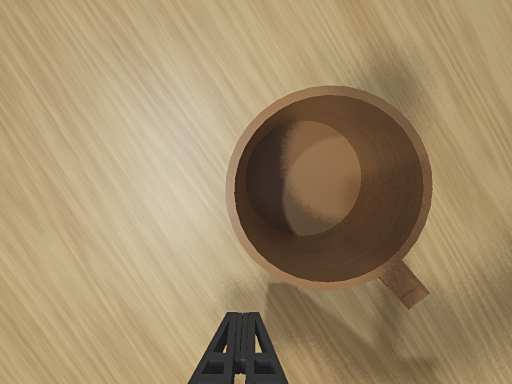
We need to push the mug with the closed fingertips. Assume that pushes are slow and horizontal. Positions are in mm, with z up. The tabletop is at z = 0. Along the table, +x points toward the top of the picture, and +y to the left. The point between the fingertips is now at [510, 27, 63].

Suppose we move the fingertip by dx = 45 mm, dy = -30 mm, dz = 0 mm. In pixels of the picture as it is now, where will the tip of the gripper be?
[309, 224]

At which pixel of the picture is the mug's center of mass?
[317, 191]

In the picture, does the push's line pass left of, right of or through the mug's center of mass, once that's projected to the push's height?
Through it

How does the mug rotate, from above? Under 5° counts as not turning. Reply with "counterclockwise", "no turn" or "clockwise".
no turn

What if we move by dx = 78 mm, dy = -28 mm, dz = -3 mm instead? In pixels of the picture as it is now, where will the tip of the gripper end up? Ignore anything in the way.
[305, 148]

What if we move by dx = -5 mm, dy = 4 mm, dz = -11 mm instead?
[236, 317]
